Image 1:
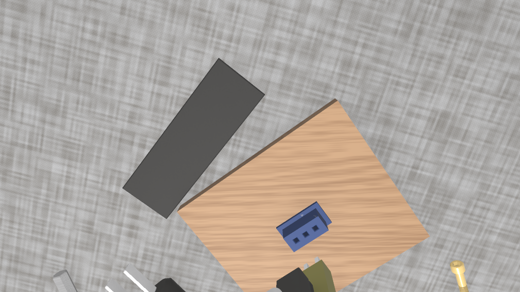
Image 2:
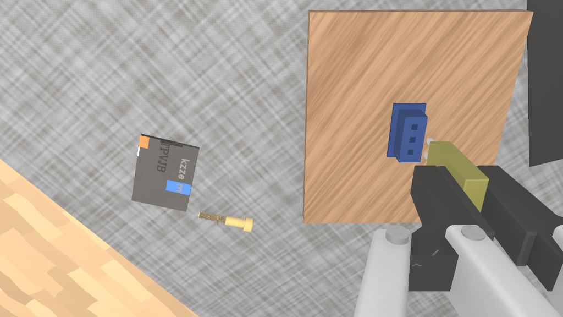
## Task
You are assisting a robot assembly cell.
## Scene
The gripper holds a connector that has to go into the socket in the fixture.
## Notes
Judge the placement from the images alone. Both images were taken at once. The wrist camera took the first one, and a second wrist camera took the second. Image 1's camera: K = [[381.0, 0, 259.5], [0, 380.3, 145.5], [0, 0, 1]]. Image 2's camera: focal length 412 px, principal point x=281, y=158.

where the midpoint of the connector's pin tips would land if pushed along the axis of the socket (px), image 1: x=301, y=241
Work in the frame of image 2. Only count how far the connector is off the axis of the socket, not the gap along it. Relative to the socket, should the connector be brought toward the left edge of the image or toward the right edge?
It should be brought toward the right edge.
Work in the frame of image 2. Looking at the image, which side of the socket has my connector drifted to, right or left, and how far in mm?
Left, 1.8 mm
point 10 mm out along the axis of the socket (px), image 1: x=308, y=245
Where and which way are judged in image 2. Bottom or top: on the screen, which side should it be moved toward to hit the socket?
bottom
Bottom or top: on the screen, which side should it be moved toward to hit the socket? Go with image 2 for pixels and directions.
bottom
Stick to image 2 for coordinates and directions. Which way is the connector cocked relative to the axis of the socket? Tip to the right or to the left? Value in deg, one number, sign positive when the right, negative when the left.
-1
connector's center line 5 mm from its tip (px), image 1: x=307, y=272
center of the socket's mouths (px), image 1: x=305, y=234
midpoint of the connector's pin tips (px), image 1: x=306, y=265
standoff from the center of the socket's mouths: 19.0 mm
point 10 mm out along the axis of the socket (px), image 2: x=421, y=151
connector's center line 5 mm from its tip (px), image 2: x=432, y=161
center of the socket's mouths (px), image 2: x=413, y=140
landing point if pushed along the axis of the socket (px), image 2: x=409, y=132
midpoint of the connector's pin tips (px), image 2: x=426, y=154
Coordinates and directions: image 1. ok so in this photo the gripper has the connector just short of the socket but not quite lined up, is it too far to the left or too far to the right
too far to the left
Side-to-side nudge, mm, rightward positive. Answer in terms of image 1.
2.3 mm
